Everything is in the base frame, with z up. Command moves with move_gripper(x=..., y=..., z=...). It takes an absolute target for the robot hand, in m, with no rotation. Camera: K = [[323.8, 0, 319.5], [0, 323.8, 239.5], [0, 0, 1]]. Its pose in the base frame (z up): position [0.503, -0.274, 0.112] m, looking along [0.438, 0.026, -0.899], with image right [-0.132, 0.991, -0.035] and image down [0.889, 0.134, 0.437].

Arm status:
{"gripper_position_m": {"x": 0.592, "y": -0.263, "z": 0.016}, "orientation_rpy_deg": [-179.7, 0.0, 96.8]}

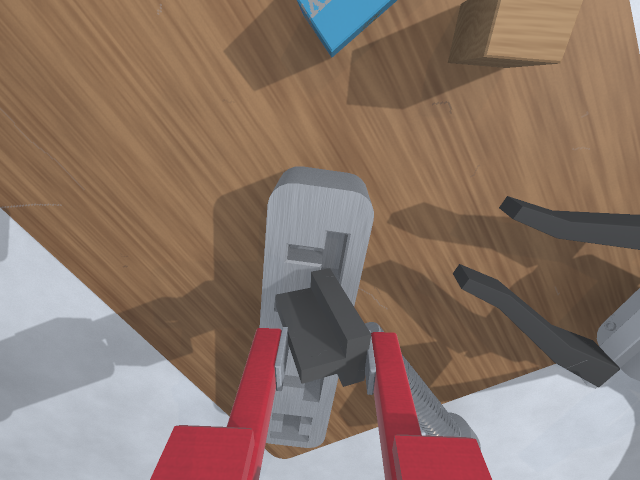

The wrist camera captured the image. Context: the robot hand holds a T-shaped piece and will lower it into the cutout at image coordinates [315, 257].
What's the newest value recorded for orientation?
[-179.7, 0.0, 96.8]
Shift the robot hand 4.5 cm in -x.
move_gripper(x=0.547, y=-0.263, z=0.016)
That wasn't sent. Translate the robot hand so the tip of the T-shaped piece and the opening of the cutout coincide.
move_gripper(x=0.576, y=-0.260, z=0.009)
